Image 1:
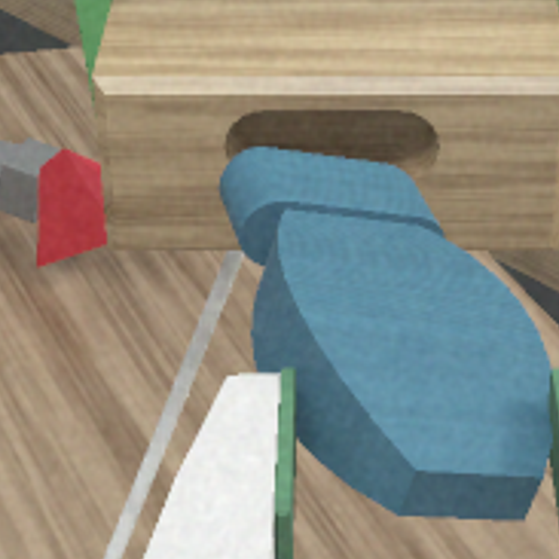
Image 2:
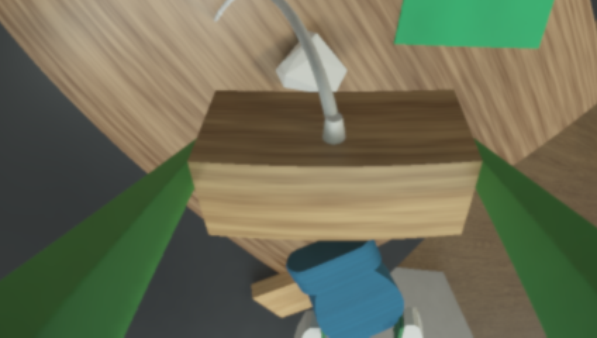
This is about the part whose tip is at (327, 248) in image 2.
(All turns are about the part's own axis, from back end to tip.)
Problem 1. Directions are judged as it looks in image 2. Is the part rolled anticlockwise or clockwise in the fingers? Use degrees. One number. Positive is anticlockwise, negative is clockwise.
+18
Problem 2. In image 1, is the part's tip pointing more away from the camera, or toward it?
Away
